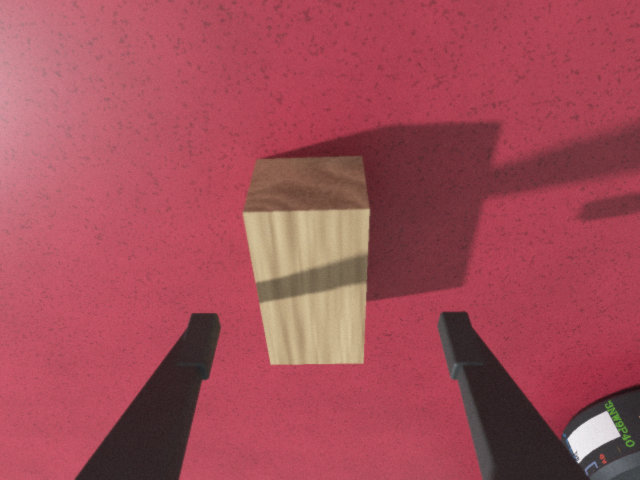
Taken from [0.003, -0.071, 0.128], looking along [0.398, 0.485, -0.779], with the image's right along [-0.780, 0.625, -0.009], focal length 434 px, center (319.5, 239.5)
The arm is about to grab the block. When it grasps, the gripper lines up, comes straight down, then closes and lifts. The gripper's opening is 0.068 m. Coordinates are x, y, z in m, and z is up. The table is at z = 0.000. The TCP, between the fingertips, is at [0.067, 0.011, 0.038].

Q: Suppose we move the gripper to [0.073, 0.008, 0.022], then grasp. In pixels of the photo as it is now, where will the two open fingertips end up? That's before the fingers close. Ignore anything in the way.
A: [209, 286] and [407, 284]

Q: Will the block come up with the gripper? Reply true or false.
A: true

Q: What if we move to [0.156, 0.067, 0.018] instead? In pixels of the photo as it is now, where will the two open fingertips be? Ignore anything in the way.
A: [186, 421] and [324, 420]

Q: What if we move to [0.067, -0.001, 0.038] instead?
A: [188, 299] and [416, 297]

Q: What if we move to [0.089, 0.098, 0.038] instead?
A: [333, 446] and [491, 447]

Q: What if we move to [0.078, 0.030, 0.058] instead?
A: [228, 416] and [450, 416]

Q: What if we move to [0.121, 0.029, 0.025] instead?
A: [166, 370] and [333, 370]

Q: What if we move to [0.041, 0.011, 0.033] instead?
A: [282, 271] and [511, 269]
